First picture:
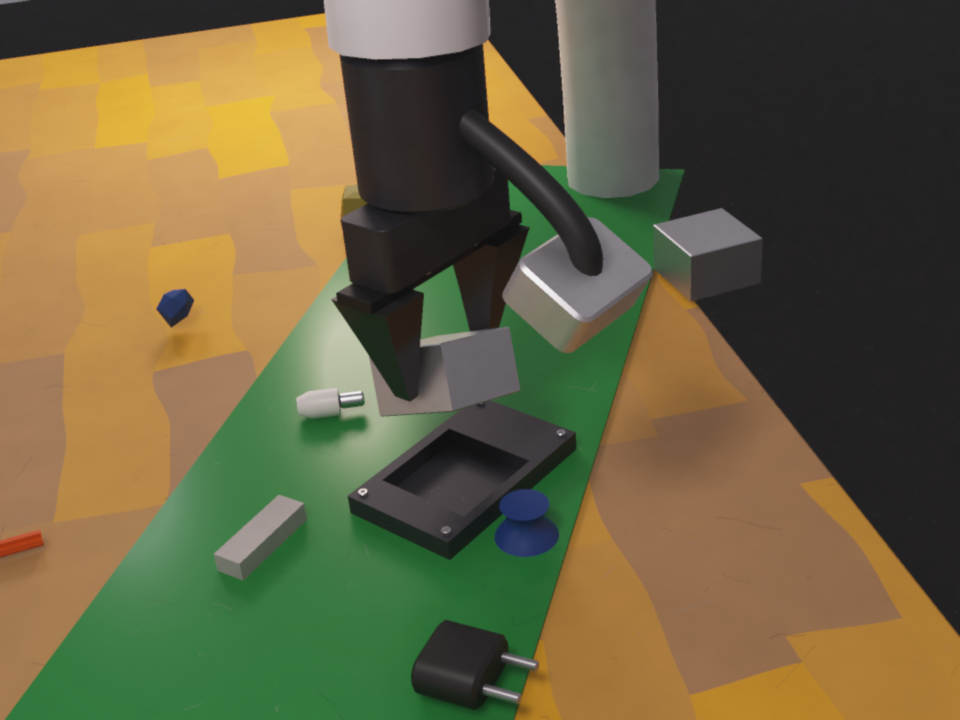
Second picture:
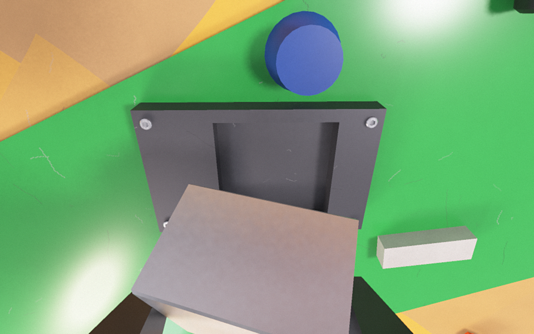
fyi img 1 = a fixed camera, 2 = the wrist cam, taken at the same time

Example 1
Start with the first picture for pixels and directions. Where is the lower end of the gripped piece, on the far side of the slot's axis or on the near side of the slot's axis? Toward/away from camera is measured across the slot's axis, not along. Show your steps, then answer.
The first picture: leading end at (450, 404), slot at (456, 470)
The second picture: leading end at (271, 237), slot at (275, 176)
Let g be the gap along the axis, d the offset away from the first picture's camera, and s the offset to the right in the first picture
s ≈ 0.8 mm
In the first picture it looks 32.4 mm out along the axis: 0.8 g + 0.6 d = 32.4
In the second picture it looks -3.0 mm across the axis (right is positive): -0.79 d - 0.61 s = -3.0
Solving: g = 38.1 mm, d = 3.2 mm
Final answer: Far side

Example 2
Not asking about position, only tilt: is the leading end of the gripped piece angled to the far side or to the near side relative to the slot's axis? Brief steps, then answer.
If it were straight, the gripped piece would be seen about 56° from end-on
It's seen about 84° from end-on
Its tail end leans 84 - 56 = 28° to the far side, so its leading end points to the near side
Final answer: Near side
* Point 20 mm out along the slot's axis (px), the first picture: (452, 437)
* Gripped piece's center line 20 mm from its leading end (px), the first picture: (443, 364)
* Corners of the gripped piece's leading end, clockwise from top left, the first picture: (381, 416), (448, 397), (518, 391), (452, 411)
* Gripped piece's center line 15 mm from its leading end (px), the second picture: (259, 280)
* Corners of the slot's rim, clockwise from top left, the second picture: (212, 123), (339, 122), (326, 220), (222, 222)
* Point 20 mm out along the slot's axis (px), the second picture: (277, 202)
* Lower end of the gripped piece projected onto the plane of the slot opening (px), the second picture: (269, 179)
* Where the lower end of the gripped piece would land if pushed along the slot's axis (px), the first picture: (457, 466)

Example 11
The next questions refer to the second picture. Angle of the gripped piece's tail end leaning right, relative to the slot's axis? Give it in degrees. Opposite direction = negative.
-18
